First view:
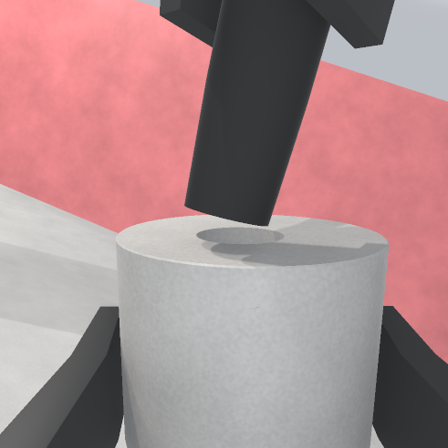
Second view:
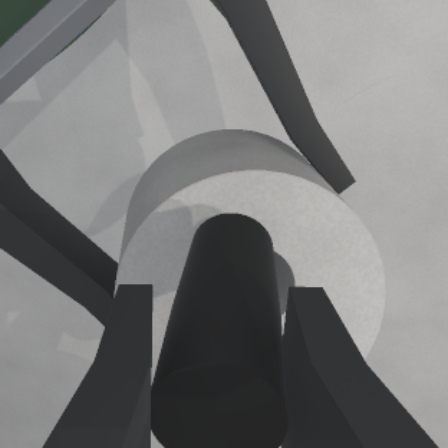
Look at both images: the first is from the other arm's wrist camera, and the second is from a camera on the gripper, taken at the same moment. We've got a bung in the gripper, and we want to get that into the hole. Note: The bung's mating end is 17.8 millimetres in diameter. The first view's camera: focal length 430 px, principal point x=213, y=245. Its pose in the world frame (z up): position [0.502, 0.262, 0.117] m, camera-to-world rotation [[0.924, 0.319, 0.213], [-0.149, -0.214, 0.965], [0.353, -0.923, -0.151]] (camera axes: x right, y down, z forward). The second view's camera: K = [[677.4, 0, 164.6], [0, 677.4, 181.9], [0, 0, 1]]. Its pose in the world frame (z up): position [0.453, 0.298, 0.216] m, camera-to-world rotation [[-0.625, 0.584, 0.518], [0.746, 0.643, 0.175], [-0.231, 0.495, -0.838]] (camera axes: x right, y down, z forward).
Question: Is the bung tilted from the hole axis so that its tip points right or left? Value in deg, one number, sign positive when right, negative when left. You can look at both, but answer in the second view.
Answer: 11

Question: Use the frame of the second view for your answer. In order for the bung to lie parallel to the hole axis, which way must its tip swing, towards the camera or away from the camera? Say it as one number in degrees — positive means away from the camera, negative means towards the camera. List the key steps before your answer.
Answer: Tip at x=232, y=248
30 mm back along its center line: x=222, y=352
If it were straight, that would be at x=252, y=320
The difference has a component of 25.9 px away from the camera
At about 6.11 px/mm, that's 25.9 / 6.11 = 4.2 mm
Its tail end leans asin(4.2 / 30) = 8° that way, so its tip points towards the camera
Answer: 8

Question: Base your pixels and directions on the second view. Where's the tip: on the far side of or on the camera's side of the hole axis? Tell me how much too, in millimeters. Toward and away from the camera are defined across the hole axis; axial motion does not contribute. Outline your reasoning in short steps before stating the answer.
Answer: The second view: tip at x=232, y=248, hole at x=250, y=287
The first view: tip at x=226, y=215, hole at x=240, y=234
Let g be the gap along the axis, d the offset away from the second view's camera, and s the offset to the right in the second view
s ≈ -1.2 mm
In the second view it looks -7.9 mm out along the axis: 0.42 g + 0.91 d + 0.01 s = -7.9
In the first view it looks 3.5 mm out along the axis: 0.98 g + 0.18 d + 0.06 s = 3.5
Solving: g = 5.7 mm, d = -11.3 mm
Answer: camera's side, 11.3 mm
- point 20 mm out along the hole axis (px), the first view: x=241, y=135
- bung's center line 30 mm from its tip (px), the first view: x=268, y=42
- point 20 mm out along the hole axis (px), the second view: x=264, y=334
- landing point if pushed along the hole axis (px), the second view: x=229, y=238
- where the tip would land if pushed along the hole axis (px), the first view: x=226, y=246

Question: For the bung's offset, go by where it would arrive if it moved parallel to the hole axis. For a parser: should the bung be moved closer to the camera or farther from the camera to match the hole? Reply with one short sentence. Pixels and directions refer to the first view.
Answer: It should be moved farther from the camera.
